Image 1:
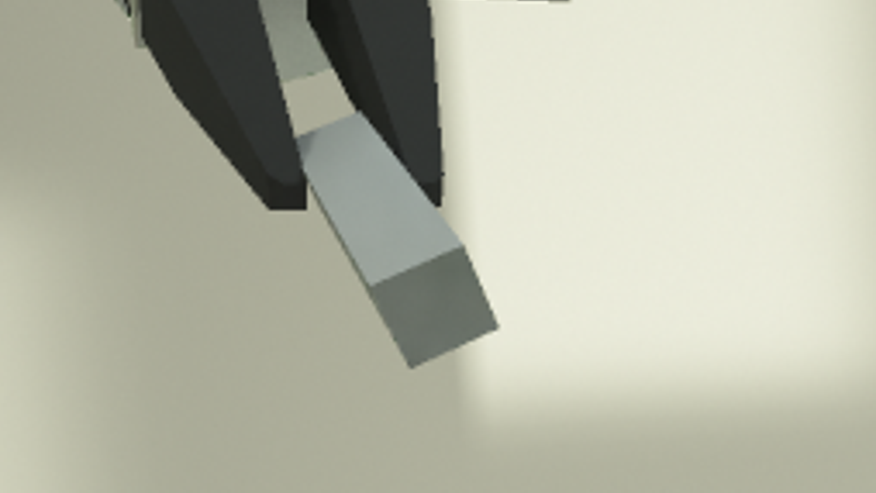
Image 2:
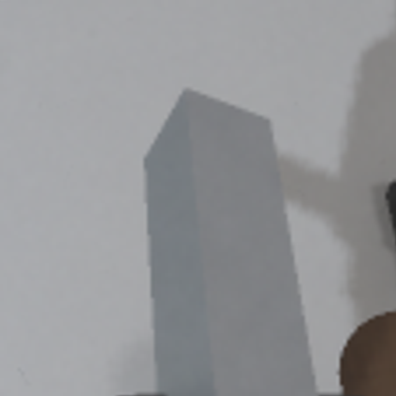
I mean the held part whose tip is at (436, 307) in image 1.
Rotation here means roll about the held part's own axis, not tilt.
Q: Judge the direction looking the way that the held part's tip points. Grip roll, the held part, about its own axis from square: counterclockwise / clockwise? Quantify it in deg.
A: clockwise, 24°
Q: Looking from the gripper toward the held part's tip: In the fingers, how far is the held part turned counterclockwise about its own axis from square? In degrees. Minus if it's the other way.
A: -24
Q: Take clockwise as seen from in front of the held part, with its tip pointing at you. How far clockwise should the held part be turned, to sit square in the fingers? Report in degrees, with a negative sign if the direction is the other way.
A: 24
